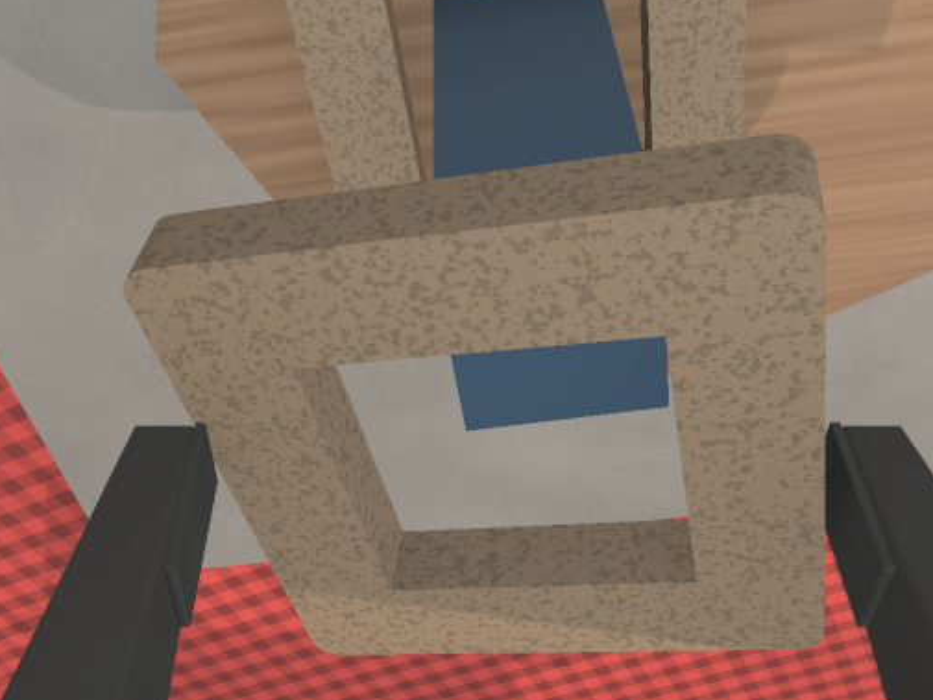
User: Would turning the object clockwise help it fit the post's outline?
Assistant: Yes.
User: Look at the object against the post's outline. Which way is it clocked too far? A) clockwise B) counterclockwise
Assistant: B
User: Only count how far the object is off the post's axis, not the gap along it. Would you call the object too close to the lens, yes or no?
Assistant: No
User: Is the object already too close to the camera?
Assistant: No
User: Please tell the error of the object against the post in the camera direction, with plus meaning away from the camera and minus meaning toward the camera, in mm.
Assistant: +5.6 mm
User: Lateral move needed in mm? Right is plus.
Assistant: 5.1 mm
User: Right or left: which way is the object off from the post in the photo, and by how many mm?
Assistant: Left, 5.1 mm
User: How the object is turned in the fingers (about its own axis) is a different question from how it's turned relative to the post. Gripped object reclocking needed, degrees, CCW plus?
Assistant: -14°
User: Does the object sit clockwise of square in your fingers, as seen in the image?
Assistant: No
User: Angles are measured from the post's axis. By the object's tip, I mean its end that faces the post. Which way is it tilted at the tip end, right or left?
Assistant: right
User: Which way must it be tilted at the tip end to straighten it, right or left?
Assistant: left
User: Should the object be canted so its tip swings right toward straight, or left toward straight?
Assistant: Left
